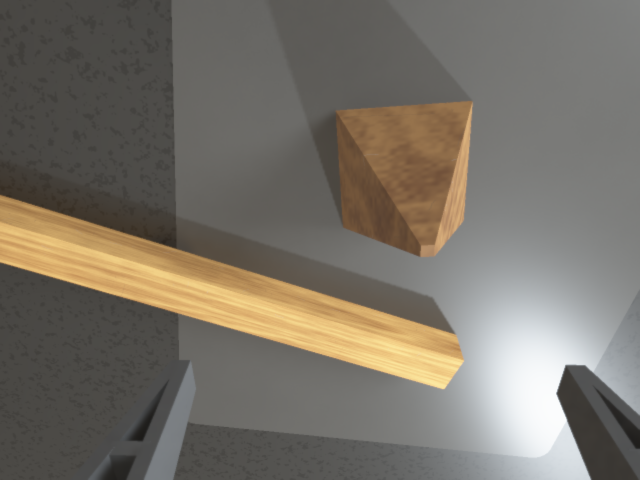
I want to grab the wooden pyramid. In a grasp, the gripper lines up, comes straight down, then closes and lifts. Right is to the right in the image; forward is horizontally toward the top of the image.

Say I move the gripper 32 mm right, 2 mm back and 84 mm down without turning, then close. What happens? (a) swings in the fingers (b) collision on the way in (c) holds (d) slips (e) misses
c

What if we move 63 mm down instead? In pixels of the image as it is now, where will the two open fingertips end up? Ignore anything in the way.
[238, 229] and [485, 230]

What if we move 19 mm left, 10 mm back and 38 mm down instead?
[161, 300] and [433, 303]
